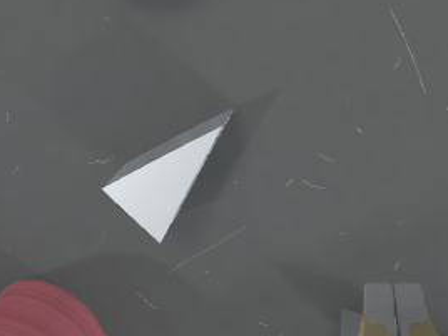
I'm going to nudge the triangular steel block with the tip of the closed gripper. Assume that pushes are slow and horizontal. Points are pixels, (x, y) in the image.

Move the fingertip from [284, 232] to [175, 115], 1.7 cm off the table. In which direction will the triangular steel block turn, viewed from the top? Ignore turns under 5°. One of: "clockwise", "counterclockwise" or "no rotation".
counterclockwise
